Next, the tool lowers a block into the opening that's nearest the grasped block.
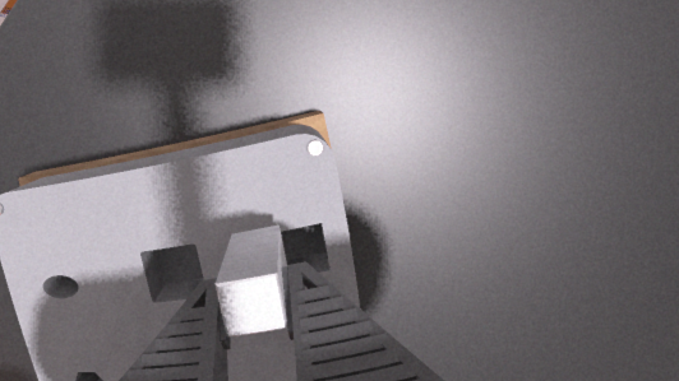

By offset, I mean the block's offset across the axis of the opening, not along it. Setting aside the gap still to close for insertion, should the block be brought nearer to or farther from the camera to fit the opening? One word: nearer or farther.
farther
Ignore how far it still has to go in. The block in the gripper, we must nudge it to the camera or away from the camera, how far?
Away from the camera, 4 mm.
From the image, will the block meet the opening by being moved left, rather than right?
No
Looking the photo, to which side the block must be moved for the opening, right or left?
Right
